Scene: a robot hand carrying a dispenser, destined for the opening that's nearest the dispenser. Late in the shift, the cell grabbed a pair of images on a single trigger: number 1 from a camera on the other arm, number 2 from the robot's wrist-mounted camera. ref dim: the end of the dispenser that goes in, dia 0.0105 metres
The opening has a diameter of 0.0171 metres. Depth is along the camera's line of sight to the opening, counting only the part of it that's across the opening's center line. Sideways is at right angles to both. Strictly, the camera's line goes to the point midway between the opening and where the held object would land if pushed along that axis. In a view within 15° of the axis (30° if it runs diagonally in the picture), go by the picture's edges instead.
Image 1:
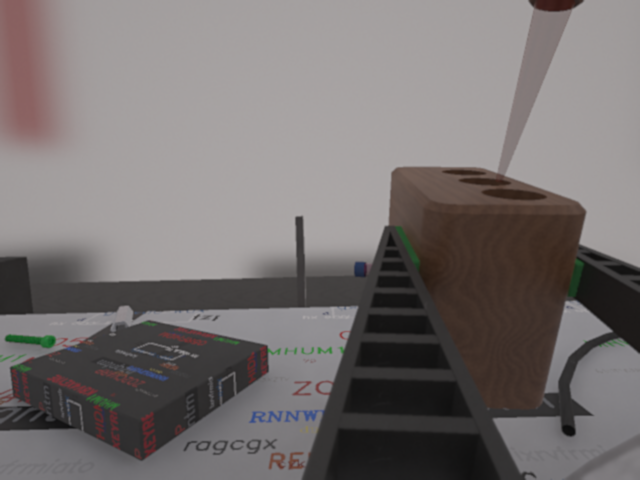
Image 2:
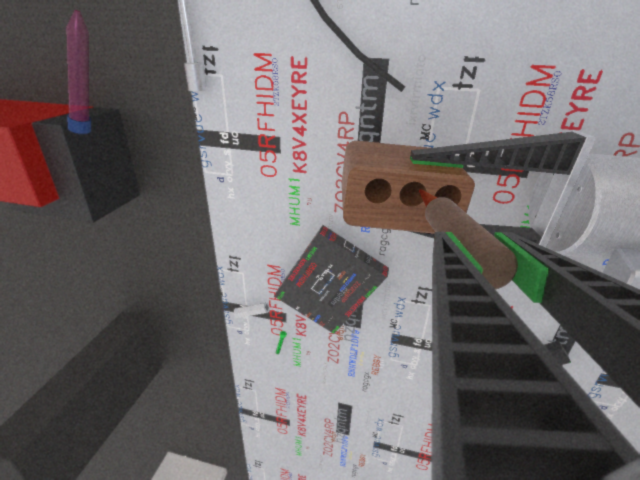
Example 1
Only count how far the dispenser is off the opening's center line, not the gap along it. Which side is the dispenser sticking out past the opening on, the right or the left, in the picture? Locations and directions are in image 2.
right

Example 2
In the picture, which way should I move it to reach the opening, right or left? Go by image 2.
left

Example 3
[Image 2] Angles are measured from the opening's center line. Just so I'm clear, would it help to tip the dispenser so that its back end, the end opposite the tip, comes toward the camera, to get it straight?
No

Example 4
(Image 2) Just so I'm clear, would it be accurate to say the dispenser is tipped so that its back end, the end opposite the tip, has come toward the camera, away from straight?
Yes

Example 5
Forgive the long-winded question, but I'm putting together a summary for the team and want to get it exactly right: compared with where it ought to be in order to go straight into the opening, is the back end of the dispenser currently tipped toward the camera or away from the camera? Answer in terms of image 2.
Toward
